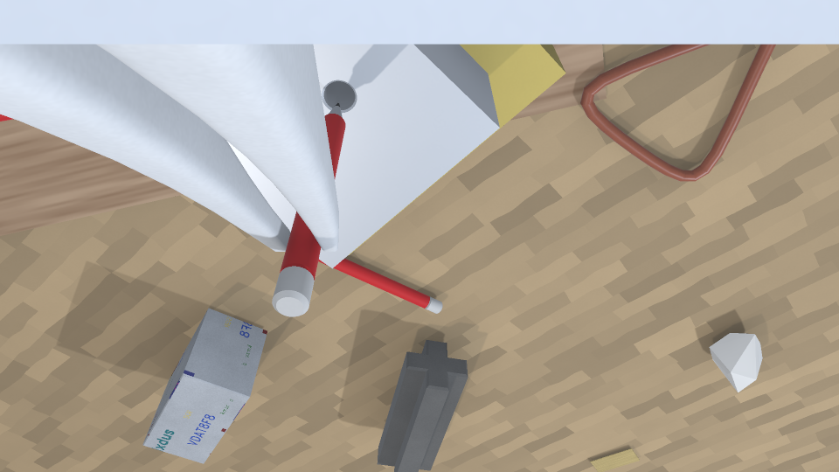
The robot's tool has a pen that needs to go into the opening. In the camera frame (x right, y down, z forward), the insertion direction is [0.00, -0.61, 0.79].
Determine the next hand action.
It's lined up and straight, so guide it straight in.
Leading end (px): (338, 103)
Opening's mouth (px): (339, 96)
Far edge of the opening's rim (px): (336, 110)
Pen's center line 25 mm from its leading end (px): (329, 141)
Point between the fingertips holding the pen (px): (307, 241)
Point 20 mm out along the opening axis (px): (332, 125)
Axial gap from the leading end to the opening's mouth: 3.6 mm
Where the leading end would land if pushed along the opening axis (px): (339, 99)
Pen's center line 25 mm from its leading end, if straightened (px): (329, 141)
